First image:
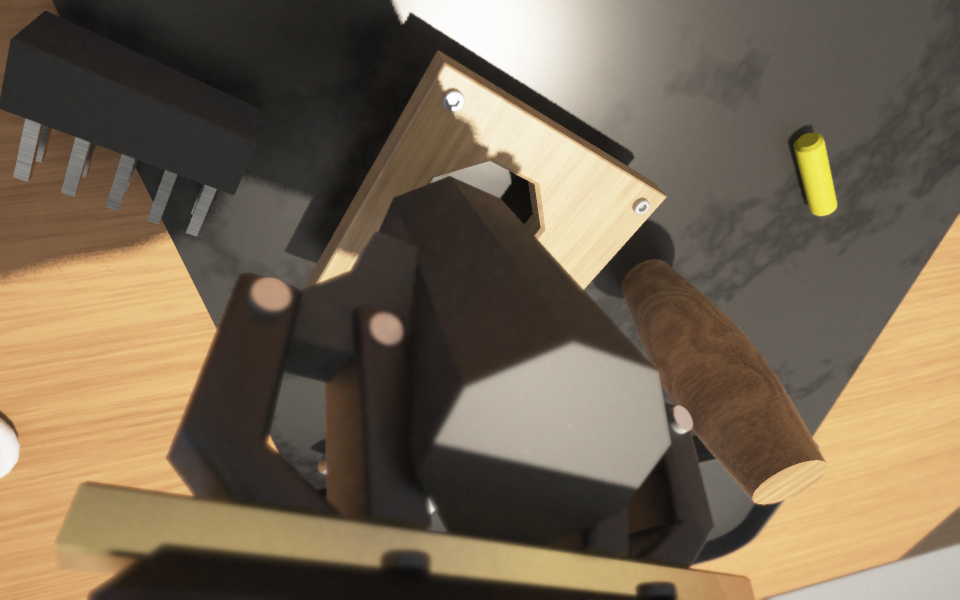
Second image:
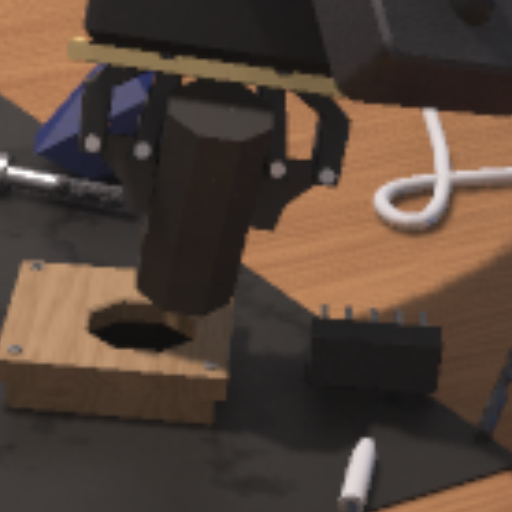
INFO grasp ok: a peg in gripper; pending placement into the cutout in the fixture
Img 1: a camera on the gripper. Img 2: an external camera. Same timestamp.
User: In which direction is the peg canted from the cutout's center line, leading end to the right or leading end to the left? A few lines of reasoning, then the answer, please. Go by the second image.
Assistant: Leading end at (183, 283)
50 mm back along its center line: (211, 153)
If it were straight, that would be at (194, 134)
The difference has a component of 17.5 px to the right
At about 3.36 px/mm, that's 17.5 / 3.36 = 5.2 mm
Its tail end leans asin(5.2 / 50) = 6° that way, so its leading end points to the left
Answer: Left
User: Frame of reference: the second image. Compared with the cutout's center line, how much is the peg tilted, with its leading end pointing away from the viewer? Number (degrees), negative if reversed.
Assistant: 12
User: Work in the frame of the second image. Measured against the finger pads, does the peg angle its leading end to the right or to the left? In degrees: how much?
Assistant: 0 degrees
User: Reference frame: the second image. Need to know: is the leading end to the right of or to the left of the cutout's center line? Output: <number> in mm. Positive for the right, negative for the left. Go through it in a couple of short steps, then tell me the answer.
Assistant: Leading end at (183, 283), cutout at (141, 323)
Gap along the axis ≈ 15.2 mm
Pushed straight in, it lands at (180, 326)
Its miss has a component of 39.2 px to the right
Scale that way ≈ 3.17 px/mm
Offset = 39.2 / 3.17 = 12.4 mm
Answer: 12.4
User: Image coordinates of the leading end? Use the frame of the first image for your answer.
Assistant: (445, 248)
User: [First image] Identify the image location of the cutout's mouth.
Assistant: (476, 227)
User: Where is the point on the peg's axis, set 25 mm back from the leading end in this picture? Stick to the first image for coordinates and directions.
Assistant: (471, 300)
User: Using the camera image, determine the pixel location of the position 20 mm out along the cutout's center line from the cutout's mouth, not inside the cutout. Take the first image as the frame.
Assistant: (496, 277)
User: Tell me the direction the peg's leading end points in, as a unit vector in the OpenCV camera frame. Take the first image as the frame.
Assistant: [-0.25, -0.45, 0.86]
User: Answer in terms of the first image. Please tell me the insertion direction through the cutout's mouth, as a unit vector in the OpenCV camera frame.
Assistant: [-0.23, -0.65, 0.73]
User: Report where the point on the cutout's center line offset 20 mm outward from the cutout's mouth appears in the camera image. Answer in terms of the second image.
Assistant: (145, 266)
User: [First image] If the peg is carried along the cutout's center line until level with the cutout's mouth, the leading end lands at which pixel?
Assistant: (433, 211)
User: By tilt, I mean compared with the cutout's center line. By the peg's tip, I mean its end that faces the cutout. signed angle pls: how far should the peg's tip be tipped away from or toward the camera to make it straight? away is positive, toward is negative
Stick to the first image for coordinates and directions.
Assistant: -13°
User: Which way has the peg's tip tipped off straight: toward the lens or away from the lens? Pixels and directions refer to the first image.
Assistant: Away from the lens, by 13°.
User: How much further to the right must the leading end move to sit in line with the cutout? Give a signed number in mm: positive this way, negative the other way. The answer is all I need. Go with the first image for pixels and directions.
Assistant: 8.6
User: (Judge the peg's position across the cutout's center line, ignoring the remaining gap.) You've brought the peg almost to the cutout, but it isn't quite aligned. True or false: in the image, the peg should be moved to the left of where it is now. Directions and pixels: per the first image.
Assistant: False
